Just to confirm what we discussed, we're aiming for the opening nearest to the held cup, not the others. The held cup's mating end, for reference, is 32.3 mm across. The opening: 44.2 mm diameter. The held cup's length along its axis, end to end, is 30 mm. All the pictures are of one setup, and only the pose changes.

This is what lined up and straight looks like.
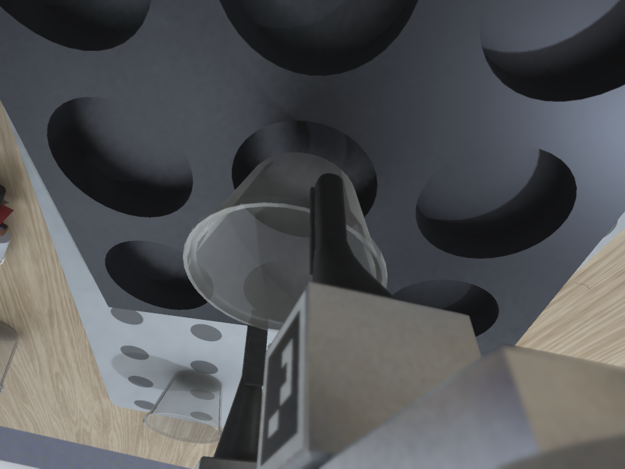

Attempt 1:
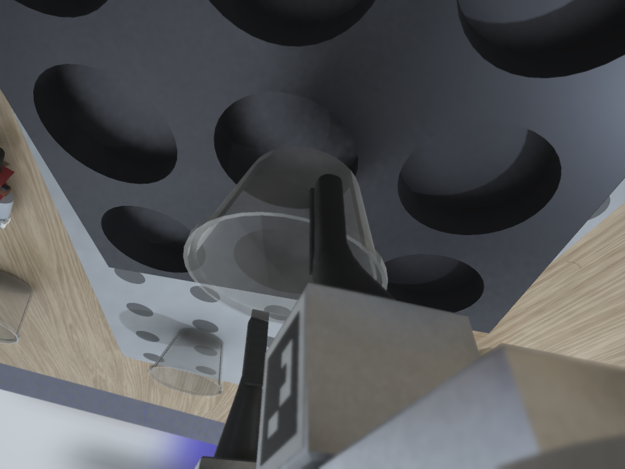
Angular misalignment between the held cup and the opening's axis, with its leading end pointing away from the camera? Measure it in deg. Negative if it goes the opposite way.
0
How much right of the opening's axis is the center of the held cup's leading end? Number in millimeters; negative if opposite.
7.9
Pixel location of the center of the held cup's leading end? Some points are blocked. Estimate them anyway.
(303, 191)
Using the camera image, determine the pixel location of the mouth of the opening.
(285, 158)
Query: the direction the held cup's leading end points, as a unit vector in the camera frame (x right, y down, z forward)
[0.14, -0.77, 0.62]

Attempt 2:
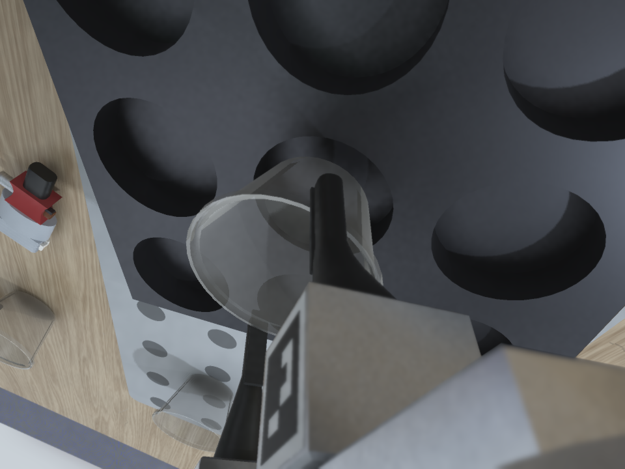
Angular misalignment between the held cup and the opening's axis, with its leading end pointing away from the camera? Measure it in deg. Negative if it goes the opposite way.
0
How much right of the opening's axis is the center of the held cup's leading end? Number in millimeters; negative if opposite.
-1.3
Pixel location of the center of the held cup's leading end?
(314, 205)
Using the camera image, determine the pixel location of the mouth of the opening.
(320, 202)
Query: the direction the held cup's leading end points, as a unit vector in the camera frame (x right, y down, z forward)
[0.28, -0.64, 0.72]

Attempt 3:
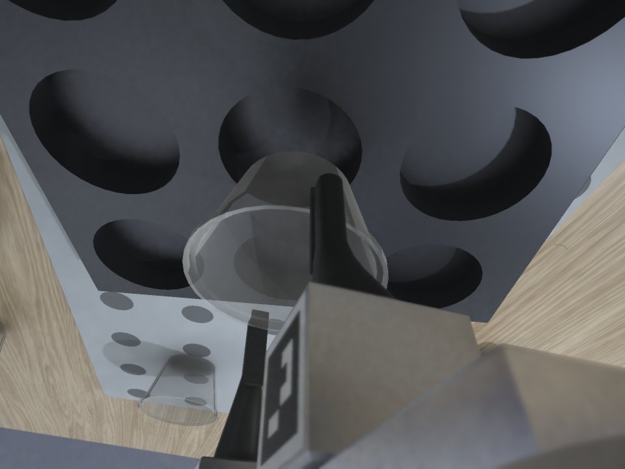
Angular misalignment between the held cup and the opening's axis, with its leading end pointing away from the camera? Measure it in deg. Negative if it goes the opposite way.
0
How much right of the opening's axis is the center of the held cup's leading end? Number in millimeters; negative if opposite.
3.7
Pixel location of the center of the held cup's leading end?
(296, 197)
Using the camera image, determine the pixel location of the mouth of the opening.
(290, 154)
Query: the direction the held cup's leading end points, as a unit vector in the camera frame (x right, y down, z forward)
[0.06, -0.72, 0.69]

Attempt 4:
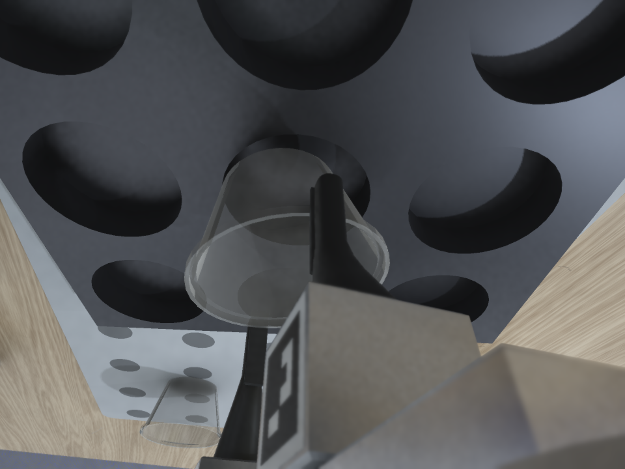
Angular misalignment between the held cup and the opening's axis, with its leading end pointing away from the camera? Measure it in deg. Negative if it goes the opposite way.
-3
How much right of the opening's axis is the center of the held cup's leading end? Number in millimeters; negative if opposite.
-5.0
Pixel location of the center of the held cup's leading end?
(279, 192)
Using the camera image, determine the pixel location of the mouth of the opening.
(296, 197)
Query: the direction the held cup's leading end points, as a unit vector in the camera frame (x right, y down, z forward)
[-0.13, -0.77, 0.62]

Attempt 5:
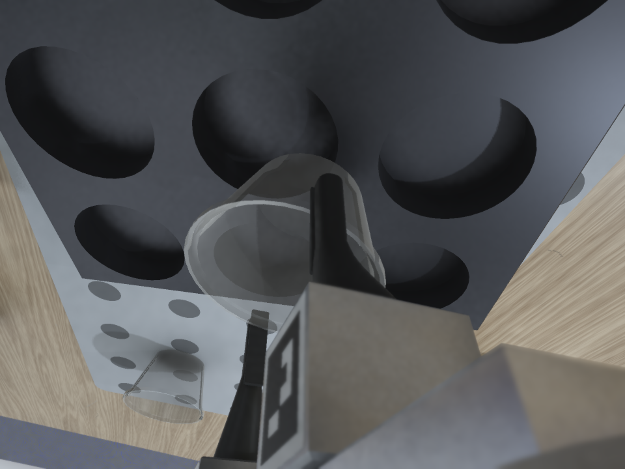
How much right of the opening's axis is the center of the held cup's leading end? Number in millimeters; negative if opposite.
16.6
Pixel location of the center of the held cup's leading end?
(307, 200)
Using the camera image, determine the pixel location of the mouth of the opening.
(264, 141)
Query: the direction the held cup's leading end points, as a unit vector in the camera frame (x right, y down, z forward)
[0.19, -0.69, 0.70]

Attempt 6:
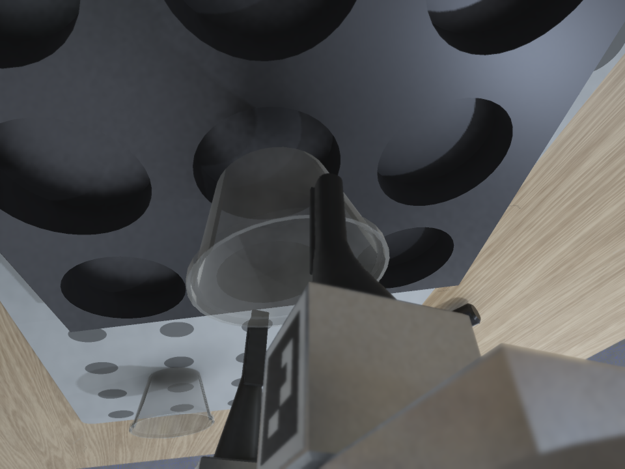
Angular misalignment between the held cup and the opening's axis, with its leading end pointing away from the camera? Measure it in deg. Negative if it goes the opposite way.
-2
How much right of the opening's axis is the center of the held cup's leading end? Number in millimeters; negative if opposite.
0.4
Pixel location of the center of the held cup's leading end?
(273, 191)
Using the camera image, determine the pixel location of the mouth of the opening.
(268, 170)
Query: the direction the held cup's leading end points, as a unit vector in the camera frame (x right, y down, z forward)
[-0.20, -0.78, 0.59]

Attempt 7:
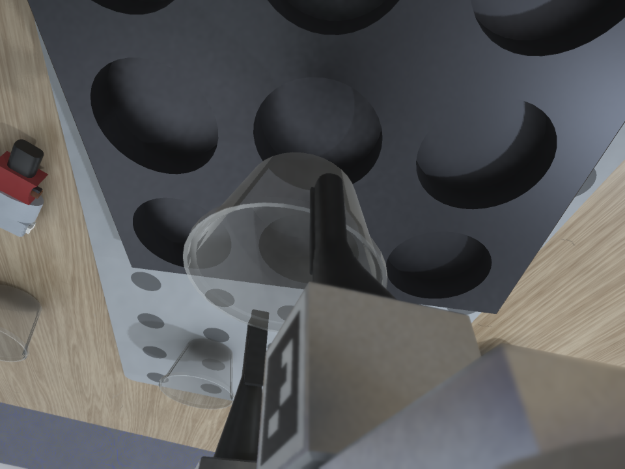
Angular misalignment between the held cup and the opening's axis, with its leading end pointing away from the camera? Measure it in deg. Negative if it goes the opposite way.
-1
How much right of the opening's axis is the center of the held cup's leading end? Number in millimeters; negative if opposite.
-1.3
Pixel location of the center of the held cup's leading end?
(300, 199)
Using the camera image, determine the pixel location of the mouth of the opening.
(317, 140)
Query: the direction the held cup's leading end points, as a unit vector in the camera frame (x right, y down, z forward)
[0.12, -0.71, 0.70]
